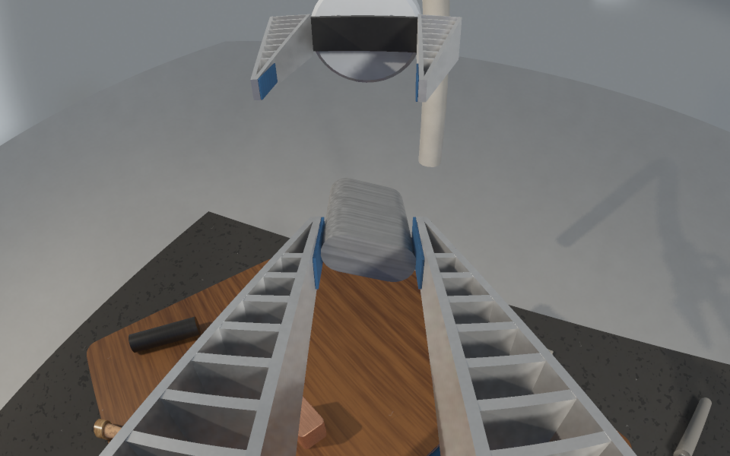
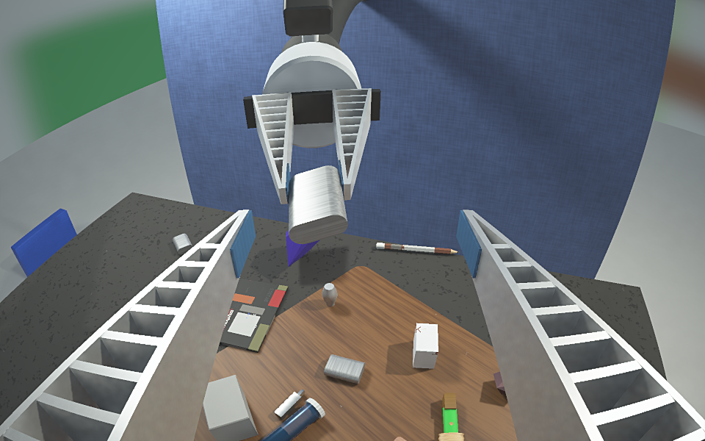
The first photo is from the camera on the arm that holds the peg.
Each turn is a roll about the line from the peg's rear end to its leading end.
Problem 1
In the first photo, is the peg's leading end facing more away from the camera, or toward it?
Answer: Away
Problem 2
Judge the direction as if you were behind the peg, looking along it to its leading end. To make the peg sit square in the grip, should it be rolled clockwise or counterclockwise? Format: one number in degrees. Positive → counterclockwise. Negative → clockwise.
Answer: 15
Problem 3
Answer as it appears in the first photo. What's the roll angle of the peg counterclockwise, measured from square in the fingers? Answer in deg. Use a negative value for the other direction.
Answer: -15
